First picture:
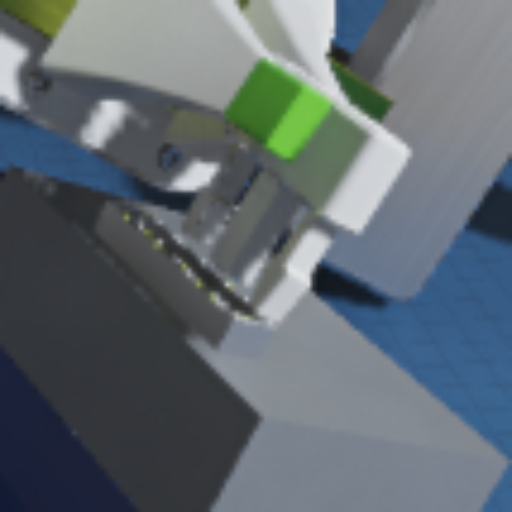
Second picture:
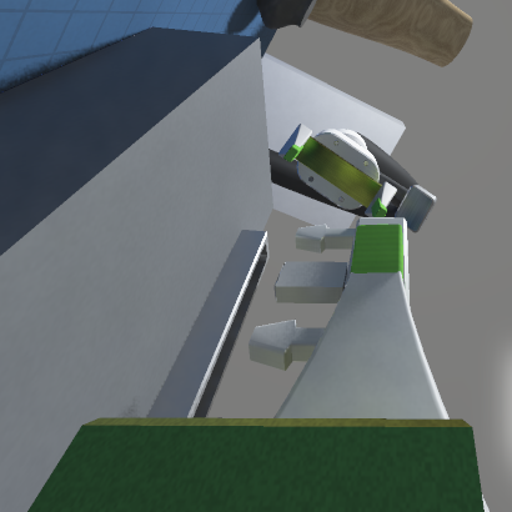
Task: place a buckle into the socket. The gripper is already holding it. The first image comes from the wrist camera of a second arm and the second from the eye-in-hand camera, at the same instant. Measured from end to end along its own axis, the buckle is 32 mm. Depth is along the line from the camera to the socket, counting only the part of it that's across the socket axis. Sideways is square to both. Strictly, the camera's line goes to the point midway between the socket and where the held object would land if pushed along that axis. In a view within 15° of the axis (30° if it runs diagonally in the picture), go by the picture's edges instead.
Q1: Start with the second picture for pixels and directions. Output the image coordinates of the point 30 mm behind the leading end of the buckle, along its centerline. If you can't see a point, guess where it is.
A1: x=398, y=282
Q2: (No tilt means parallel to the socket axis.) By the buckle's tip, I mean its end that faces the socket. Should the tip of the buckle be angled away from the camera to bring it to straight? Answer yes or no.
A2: no
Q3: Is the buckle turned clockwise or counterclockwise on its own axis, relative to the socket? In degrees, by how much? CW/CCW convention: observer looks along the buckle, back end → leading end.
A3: clockwise, 13°
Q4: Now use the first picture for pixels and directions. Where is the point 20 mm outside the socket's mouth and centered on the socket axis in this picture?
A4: x=242, y=155
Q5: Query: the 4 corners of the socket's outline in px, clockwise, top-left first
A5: x=119, y=205, x=147, y=212, x=265, y=320, x=236, y=313
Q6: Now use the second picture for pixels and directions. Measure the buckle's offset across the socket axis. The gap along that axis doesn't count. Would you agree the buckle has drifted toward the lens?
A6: No
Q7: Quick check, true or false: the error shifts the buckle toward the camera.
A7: False
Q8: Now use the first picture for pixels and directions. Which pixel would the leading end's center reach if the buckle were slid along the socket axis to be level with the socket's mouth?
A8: x=214, y=297
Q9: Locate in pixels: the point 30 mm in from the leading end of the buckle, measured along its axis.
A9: x=328, y=110
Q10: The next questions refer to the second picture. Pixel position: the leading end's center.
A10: x=279, y=281
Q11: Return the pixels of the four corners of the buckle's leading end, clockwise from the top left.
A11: x=298, y=226, x=300, y=240, x=250, y=362, x=248, y=343
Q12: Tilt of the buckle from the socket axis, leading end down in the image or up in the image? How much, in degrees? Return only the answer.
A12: down, 3°
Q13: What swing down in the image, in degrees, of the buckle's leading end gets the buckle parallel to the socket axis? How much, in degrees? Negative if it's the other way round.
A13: -3
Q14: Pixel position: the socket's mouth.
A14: x=231, y=338
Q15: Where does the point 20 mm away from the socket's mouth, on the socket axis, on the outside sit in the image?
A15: x=329, y=345
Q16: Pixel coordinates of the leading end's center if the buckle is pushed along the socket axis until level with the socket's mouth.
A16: x=261, y=279
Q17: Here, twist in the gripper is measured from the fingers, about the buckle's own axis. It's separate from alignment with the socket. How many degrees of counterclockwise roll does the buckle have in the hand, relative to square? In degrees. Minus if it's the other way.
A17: -13
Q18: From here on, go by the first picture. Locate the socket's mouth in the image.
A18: x=189, y=260
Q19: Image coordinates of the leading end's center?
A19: x=227, y=272
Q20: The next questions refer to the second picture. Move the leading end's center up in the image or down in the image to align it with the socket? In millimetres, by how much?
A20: down, 11 mm
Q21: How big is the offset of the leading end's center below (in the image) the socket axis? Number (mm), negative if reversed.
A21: -11
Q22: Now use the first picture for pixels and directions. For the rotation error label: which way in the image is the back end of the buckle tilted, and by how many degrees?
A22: Right, 4°
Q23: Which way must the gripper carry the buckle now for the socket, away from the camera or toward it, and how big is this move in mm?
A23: Away from the camera, 14 mm.
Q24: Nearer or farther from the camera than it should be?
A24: nearer
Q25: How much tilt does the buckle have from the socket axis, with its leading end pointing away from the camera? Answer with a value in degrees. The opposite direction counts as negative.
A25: -4
